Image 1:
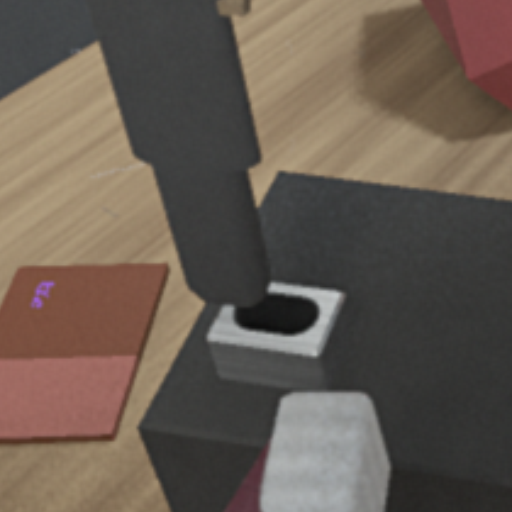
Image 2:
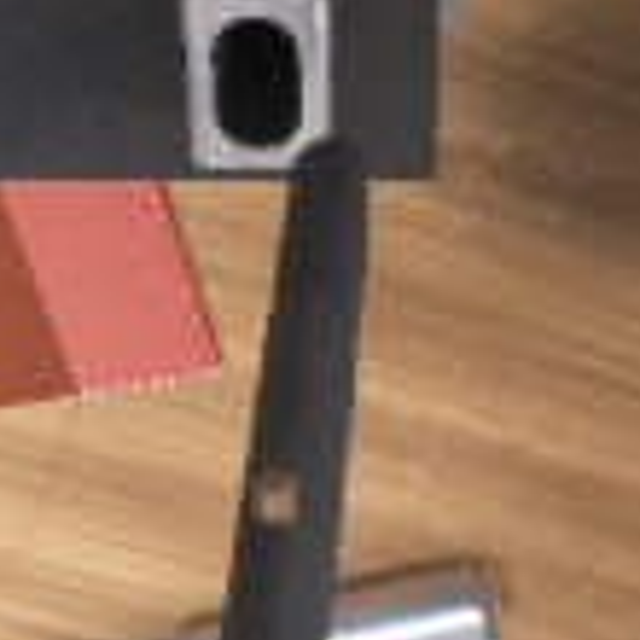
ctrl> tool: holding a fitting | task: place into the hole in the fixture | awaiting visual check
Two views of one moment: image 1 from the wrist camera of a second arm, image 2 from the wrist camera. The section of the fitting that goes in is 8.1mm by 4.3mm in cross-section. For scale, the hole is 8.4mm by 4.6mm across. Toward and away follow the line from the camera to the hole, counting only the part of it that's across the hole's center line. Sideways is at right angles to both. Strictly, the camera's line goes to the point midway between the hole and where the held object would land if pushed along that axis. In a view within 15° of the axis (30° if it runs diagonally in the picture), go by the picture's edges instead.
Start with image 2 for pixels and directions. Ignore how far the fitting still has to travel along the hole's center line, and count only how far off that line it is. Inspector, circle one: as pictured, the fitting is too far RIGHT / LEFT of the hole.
Right
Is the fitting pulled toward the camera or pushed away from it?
pushed
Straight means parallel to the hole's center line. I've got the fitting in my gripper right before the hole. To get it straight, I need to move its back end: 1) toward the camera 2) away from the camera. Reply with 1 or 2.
1
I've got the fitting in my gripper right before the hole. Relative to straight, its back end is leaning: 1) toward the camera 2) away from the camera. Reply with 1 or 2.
2
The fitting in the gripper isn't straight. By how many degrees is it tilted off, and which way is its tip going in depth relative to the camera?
2°, tip toward the camera
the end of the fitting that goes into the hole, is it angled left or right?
right
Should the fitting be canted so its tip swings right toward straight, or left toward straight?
Left
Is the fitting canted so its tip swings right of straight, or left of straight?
Right
